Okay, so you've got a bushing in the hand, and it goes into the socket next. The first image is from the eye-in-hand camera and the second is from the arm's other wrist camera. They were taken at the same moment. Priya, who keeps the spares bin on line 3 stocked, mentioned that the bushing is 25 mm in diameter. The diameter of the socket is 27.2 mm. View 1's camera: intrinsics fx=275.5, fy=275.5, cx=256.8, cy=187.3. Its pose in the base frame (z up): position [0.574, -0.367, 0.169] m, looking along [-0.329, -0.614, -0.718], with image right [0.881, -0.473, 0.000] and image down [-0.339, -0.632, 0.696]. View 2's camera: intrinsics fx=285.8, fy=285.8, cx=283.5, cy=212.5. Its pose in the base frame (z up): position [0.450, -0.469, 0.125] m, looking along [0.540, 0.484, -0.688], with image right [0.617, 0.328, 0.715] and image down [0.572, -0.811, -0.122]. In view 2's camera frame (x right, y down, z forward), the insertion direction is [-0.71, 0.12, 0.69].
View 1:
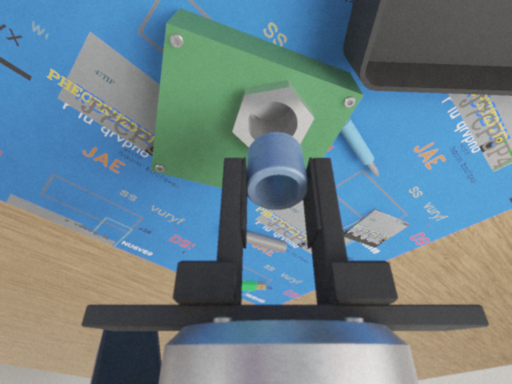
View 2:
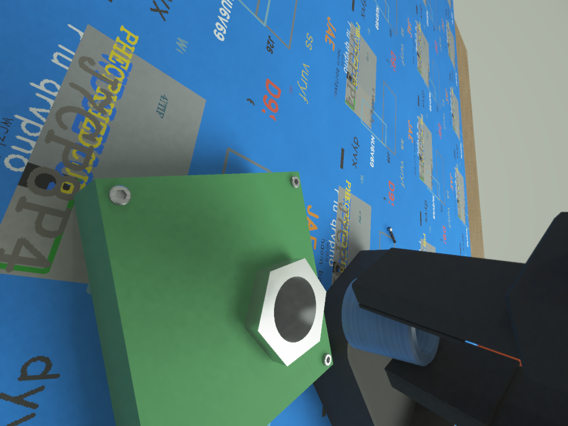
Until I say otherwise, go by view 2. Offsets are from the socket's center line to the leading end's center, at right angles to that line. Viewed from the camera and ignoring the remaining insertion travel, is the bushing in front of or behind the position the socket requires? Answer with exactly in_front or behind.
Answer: behind
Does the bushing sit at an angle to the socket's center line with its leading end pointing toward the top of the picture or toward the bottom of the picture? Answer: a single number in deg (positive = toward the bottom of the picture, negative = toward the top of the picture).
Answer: -1
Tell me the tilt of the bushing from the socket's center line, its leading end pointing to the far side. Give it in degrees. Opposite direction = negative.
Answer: 1
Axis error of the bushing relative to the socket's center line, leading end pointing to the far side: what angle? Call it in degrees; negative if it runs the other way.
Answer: 1
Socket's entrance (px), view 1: (272, 125)
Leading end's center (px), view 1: (274, 155)
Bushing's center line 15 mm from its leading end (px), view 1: (276, 177)
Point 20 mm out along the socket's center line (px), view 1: (274, 147)
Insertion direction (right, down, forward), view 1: [0.00, -0.70, 0.72]
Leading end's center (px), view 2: (361, 312)
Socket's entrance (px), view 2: (296, 308)
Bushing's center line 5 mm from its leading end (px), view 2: (373, 314)
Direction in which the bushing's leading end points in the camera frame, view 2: [-0.70, 0.11, 0.71]
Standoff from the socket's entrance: 29.8 mm
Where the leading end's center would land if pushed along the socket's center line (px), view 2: (299, 304)
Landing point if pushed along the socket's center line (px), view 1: (272, 120)
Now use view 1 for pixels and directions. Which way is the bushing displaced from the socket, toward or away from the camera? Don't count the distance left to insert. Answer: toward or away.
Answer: toward
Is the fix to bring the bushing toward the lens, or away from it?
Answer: Away from the lens, 2.6 mm.
